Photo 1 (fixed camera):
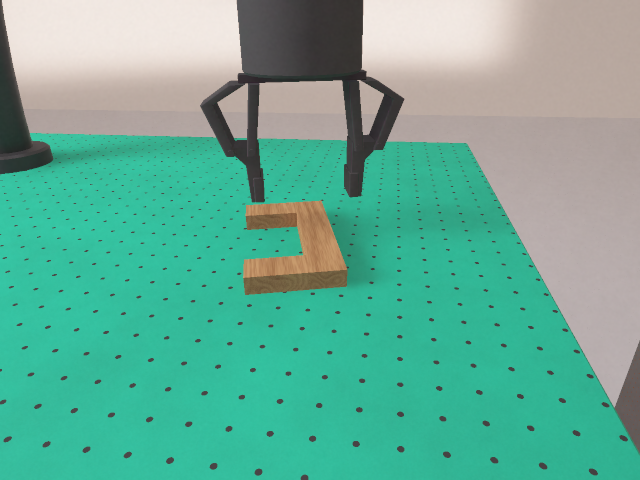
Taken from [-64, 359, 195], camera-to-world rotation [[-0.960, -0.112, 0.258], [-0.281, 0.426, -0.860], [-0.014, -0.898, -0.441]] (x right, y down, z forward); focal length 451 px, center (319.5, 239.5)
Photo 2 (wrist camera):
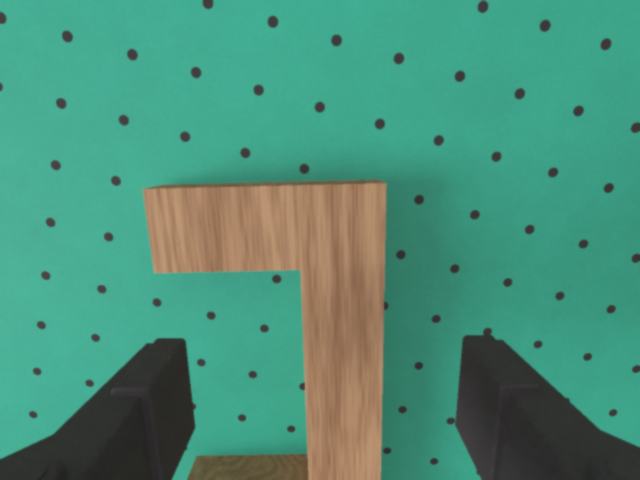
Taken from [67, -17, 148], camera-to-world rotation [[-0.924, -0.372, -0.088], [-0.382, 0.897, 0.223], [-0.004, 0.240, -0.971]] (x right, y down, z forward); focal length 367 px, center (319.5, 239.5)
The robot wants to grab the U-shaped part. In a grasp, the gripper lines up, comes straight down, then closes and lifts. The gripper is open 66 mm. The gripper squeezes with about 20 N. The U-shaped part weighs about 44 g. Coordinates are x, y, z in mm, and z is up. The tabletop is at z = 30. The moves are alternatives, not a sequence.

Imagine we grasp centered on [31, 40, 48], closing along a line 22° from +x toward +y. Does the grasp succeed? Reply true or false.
false

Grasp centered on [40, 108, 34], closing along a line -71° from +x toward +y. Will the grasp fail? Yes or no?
No

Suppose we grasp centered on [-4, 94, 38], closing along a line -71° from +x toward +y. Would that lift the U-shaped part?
No.

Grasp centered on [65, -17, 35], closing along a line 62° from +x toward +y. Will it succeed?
No

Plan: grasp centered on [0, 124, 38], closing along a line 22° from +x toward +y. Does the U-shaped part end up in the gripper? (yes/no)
no
